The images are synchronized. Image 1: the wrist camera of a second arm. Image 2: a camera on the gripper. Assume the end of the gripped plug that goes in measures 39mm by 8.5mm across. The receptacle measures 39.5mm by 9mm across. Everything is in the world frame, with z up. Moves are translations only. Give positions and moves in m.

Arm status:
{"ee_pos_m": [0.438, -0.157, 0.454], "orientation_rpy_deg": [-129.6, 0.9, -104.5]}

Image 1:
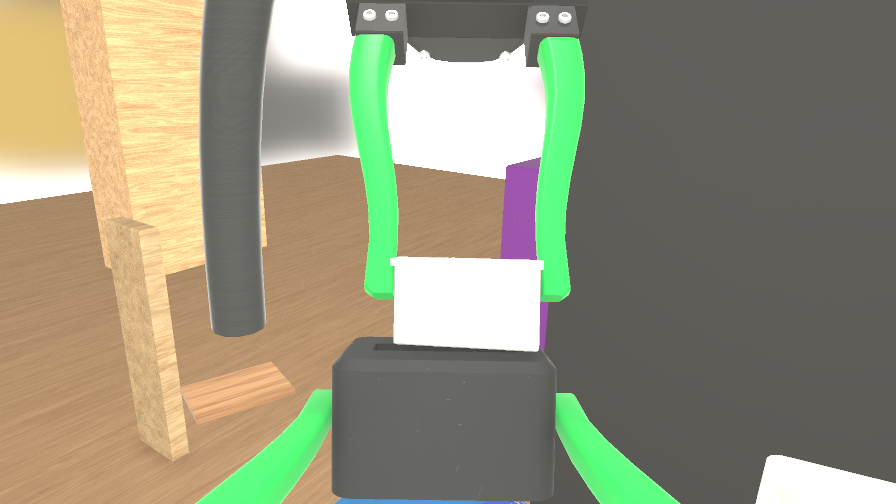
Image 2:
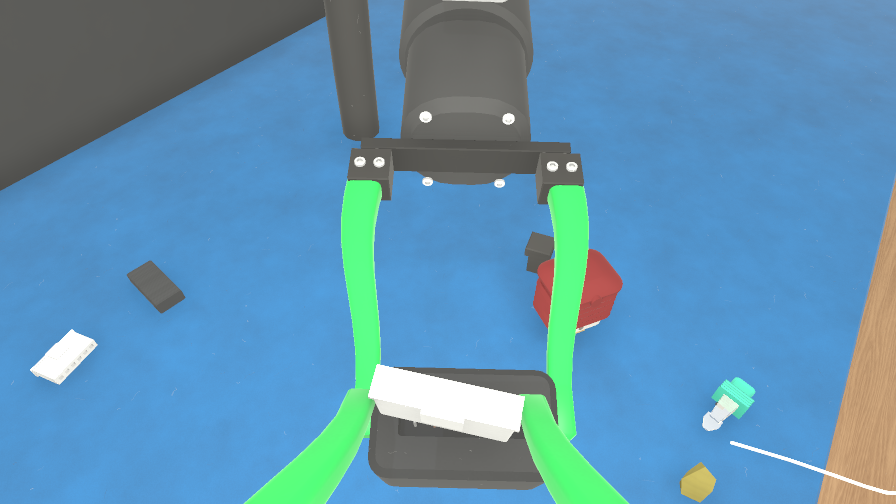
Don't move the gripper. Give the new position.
[0.438, -0.157, 0.454]
